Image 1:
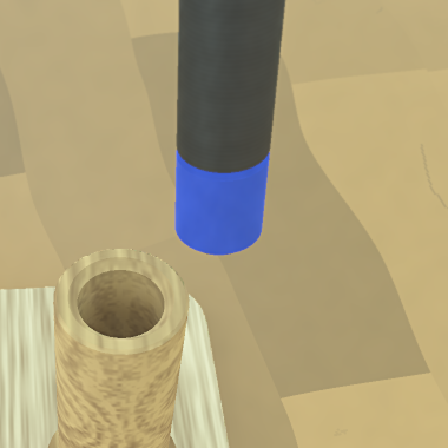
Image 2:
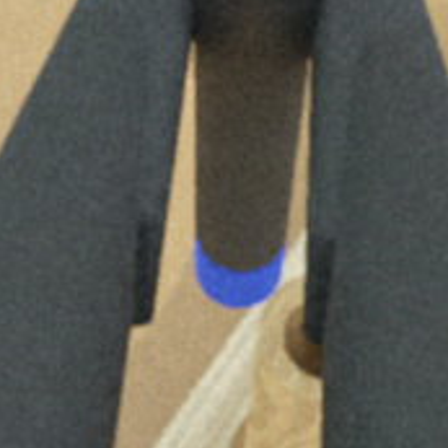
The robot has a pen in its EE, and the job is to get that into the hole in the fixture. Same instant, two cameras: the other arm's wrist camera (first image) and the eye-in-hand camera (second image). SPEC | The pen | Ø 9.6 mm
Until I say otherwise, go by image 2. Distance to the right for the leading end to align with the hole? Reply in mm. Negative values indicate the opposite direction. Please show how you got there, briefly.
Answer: Leading end at (238, 269), hole at (329, 334)
Gap along the axis ≈ 7.6 mm
Pushed straight in, it lands at (235, 301)
Its miss has a component of 97.7 px to the left
Scale that way ≈ 8.93 px/mm
Offset = 97.7 / 8.93 = 10.9 mm
So: +10.9
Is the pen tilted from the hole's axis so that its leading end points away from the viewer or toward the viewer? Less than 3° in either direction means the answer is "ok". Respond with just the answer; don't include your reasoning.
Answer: away
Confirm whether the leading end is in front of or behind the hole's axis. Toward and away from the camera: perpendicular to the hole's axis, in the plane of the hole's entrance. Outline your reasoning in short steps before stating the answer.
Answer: Image 2: leading end at (238, 269), hole at (329, 334)
Image 1: leading end at (217, 232), hole at (121, 297)
Let g be the gap along the axis, d the offset away from image 2's camera, and s the offset to the right in image 2
s ≈ -10.9 mm
In image 2 it looks 4.5 mm out along the axis: 0.44 g + 0.9 d + 0.06 s = 4.5
In image 1 it looks 7.8 mm out along the axis: 0.63 g - 0.66 d - 0.4 s = 7.8
Solving: g = 7.6 mm, d = 2.0 mm
So: behind
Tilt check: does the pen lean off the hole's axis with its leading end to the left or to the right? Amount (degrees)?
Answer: 0°
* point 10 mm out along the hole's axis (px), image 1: (124, 239)
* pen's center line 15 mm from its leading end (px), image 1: (224, 119)
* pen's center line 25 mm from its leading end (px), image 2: (244, 176)
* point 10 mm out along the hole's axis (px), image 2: (337, 292)
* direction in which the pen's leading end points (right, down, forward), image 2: [0.02, 0.51, 0.86]
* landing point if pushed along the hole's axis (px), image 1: (210, 276)
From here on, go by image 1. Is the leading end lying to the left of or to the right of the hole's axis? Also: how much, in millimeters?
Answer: right, 10.1 mm
